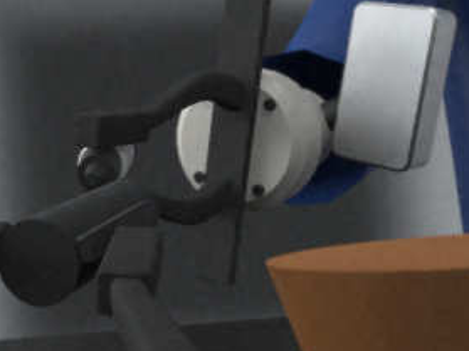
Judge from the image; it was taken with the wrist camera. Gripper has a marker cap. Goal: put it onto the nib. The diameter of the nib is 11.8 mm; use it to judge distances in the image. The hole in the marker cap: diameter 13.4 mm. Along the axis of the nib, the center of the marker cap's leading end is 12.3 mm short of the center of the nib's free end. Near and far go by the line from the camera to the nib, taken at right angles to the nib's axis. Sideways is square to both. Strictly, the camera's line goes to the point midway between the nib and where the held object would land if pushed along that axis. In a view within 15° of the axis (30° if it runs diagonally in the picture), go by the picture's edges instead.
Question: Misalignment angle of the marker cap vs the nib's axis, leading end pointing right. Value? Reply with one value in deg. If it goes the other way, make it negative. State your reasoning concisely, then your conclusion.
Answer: Leading end at (126, 212)
30 mm back along its center line: (75, 241)
If it were straight, that would be at (110, 249)
The difference has a component of 34.0 px left
At about 4.78 px/mm, that's 34.0 / 4.78 = 7.1 mm
Its back end leans asin(7.1 / 30) = 14° that way, so its leading end points right
Final answer: +14
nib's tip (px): (91, 179)
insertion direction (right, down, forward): [0.04, -0.18, 0.98]
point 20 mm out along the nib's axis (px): (77, 197)
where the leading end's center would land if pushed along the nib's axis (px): (132, 200)
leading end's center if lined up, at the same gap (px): (83, 189)
